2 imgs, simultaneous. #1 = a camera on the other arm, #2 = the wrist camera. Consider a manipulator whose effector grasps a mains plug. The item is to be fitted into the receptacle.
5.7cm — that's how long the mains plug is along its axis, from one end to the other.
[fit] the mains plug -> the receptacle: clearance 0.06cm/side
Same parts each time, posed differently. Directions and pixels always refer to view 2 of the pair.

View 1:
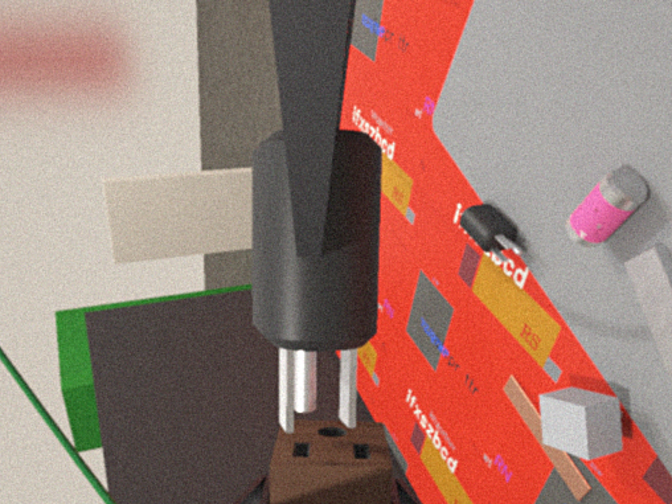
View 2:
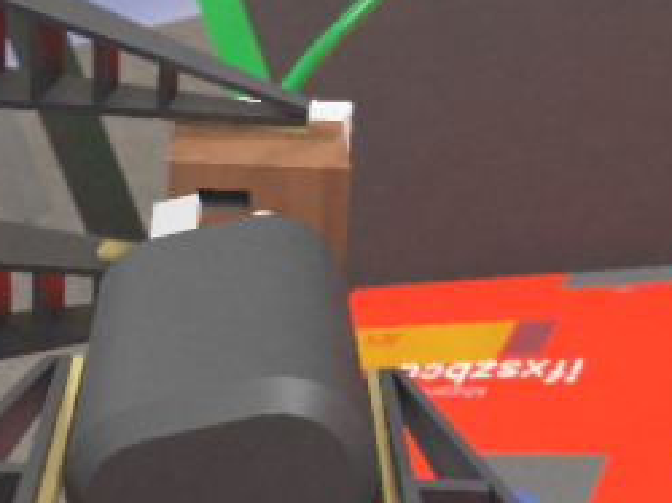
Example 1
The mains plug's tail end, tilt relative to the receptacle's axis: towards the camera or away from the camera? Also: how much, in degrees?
0°
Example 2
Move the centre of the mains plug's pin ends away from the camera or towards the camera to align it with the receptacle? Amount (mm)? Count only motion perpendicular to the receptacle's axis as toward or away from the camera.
away, 5 mm
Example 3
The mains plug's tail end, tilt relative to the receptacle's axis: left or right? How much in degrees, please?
right, 1°
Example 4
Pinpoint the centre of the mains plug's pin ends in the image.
[223, 233]
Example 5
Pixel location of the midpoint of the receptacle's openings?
[256, 240]
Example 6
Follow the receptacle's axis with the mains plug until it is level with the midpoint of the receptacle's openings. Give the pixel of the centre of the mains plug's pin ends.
[224, 211]
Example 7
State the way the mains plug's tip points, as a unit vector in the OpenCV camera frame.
[-0.01, -0.30, 0.95]
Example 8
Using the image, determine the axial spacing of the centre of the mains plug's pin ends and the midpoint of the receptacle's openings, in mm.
7 mm

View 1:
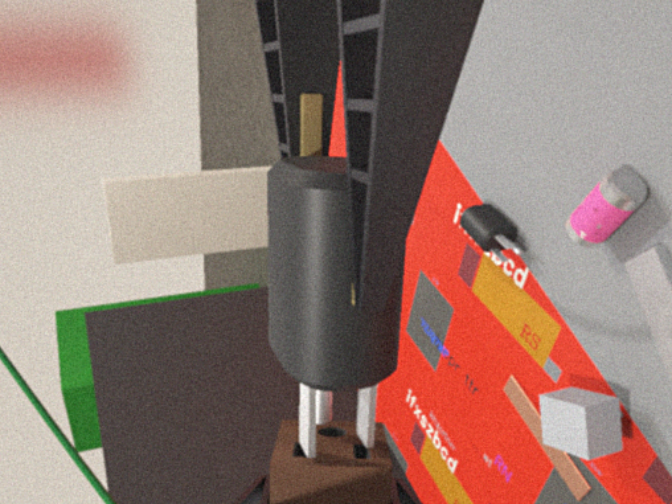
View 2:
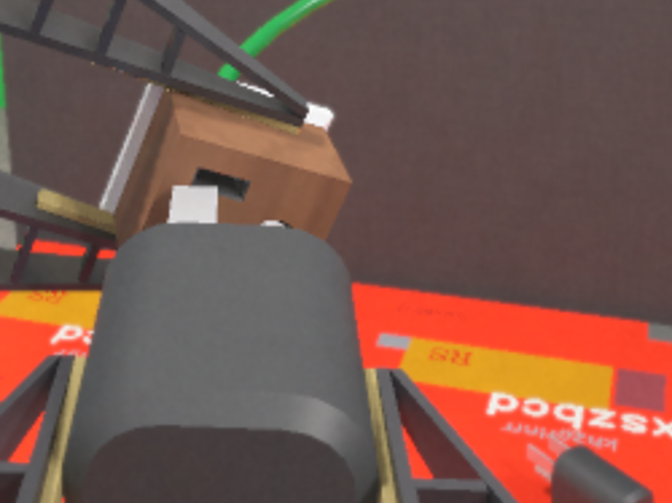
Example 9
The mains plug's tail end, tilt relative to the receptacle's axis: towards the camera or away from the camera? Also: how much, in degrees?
towards, 6°
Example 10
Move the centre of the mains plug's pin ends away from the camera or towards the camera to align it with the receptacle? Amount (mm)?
away, 2 mm
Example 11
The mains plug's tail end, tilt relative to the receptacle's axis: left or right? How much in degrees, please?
left, 9°
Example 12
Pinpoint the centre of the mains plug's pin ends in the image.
[230, 232]
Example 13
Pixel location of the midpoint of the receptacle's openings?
[237, 230]
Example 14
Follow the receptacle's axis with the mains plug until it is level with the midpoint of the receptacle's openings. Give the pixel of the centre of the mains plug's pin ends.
[227, 223]
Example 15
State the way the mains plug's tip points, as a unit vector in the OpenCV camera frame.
[0.01, -0.30, 0.95]
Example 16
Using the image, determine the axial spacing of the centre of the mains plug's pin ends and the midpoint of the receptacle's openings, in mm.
2 mm
